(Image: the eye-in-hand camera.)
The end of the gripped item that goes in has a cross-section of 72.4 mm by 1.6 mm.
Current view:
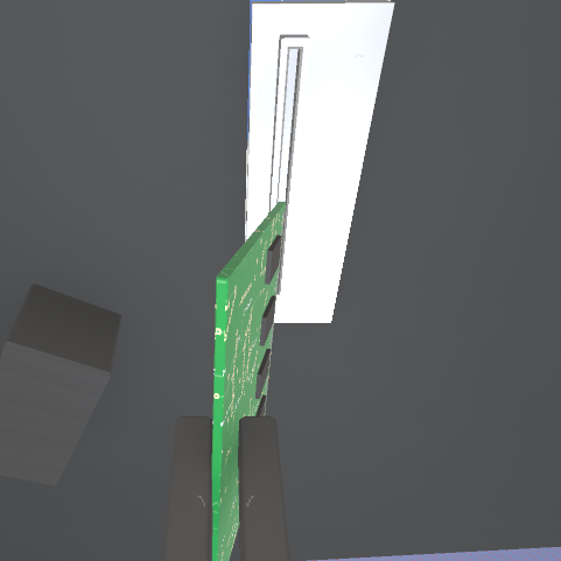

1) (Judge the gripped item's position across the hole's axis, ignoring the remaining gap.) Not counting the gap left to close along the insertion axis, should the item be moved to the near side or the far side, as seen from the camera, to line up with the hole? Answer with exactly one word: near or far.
near
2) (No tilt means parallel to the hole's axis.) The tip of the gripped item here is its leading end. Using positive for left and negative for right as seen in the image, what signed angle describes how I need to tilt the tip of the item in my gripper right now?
11°
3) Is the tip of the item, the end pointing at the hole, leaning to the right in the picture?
Yes
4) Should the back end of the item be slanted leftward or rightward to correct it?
It should be slanted rightward.
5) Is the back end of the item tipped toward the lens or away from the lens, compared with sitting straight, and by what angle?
Toward the lens, 16°
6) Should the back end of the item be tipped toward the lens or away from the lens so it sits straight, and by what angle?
Away from the lens, 16°
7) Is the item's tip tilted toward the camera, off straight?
No.
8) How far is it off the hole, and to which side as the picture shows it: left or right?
9.8 mm to the left
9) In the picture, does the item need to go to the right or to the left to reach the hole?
It needs to go to the right.
